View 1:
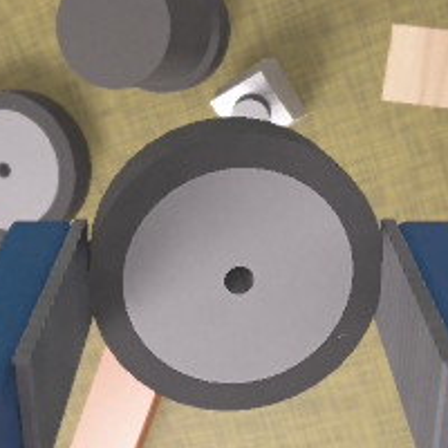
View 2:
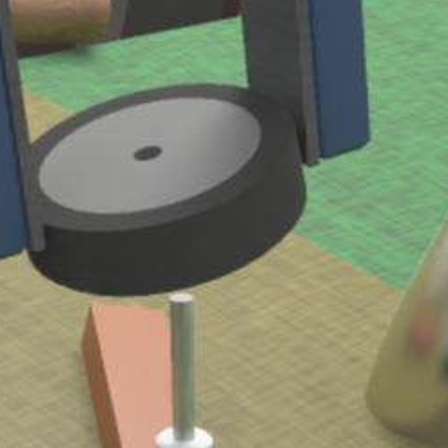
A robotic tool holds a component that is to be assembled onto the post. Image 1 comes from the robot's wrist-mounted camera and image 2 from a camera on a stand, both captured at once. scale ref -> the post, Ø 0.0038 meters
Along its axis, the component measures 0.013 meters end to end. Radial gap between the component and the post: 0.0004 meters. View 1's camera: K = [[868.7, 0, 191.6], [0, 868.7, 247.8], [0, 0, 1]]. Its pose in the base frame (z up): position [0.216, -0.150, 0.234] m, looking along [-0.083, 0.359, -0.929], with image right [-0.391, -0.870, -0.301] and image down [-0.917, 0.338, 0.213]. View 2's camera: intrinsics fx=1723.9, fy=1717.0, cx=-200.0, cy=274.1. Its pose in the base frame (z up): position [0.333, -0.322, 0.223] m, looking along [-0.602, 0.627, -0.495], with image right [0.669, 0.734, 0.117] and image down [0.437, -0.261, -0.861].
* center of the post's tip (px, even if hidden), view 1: (217, 221)
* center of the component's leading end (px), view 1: (227, 251)
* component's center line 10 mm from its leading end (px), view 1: (236, 274)
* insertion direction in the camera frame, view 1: [0.15, -0.44, 0.89]
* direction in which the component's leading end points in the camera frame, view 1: [-0.10, -0.35, 0.93]
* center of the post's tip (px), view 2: (181, 297)
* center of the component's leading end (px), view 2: (164, 220)
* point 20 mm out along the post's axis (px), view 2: (179, 182)
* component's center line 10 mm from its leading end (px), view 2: (151, 166)
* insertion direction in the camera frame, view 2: [0.09, 0.94, 0.34]
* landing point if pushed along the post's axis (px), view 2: (166, 304)
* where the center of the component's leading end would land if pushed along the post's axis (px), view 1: (237, 215)
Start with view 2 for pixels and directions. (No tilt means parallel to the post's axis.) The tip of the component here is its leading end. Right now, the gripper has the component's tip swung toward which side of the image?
Right
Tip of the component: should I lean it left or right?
Left.
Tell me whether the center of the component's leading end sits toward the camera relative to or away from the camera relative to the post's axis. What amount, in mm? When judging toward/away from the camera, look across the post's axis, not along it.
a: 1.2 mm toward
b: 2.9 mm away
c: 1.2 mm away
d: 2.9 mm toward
d
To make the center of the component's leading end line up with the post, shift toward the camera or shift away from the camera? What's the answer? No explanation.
away
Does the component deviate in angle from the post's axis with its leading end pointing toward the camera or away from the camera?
away
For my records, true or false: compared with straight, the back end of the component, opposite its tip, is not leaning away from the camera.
True
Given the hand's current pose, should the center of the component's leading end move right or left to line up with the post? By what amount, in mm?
2.5 mm right
